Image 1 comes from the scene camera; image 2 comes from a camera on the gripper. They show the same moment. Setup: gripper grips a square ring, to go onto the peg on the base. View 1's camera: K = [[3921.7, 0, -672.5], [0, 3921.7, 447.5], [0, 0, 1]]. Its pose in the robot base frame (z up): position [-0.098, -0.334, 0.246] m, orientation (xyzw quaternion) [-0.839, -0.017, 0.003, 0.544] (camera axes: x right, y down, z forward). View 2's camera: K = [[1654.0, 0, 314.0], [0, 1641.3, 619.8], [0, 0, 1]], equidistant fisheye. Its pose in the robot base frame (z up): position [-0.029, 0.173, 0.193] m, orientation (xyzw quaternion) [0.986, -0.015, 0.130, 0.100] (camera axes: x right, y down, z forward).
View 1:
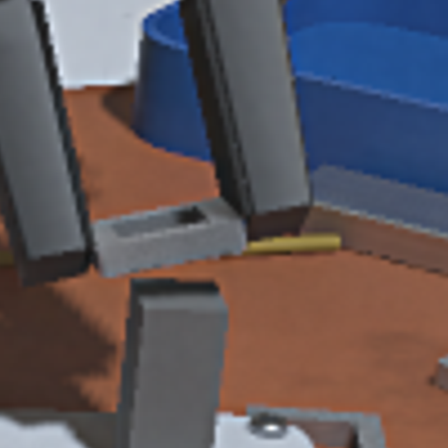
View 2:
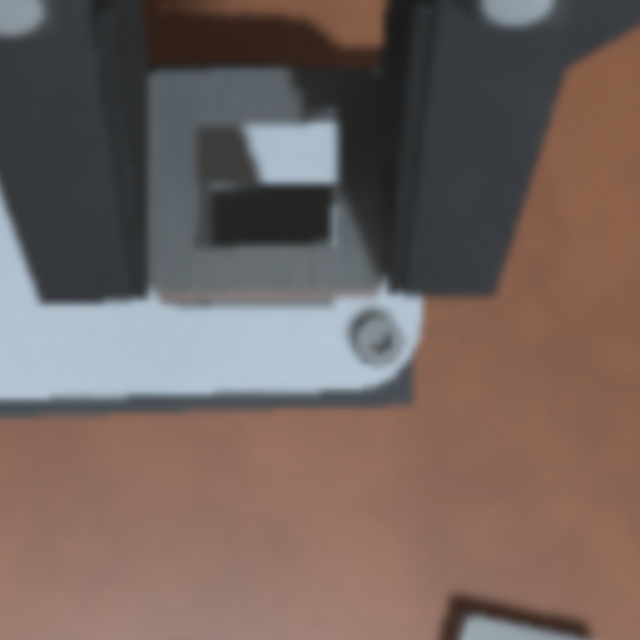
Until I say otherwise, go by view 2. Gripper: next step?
Swing the square ring's back end 13° to the right and 11° toward the bottom of the picture, pivoting on its leading end. Shift the square ring 1.8 mm to the right and 4.8 mm toward the bottom of the picture. Then guide it straight on.
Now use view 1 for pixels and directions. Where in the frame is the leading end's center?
(164, 252)
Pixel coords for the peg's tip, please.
(179, 294)
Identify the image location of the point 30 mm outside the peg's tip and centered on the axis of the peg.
(202, 89)
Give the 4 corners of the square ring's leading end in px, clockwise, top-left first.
(82, 254), (225, 226), (249, 250), (101, 279)
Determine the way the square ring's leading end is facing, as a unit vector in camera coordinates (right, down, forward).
[0.21, 0.96, 0.20]
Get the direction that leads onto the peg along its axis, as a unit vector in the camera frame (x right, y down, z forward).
[-0.01, 0.91, 0.41]
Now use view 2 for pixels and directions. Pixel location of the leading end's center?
(265, 190)
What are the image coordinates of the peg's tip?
(274, 244)
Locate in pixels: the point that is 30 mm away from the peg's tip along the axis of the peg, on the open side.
(368, 234)
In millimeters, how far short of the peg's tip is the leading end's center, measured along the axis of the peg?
4.3 mm
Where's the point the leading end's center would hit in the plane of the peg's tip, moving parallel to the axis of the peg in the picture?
(254, 193)
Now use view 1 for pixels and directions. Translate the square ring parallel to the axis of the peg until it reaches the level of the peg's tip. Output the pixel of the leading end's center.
(161, 281)
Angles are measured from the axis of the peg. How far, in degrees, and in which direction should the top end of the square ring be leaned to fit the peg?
15° to the right
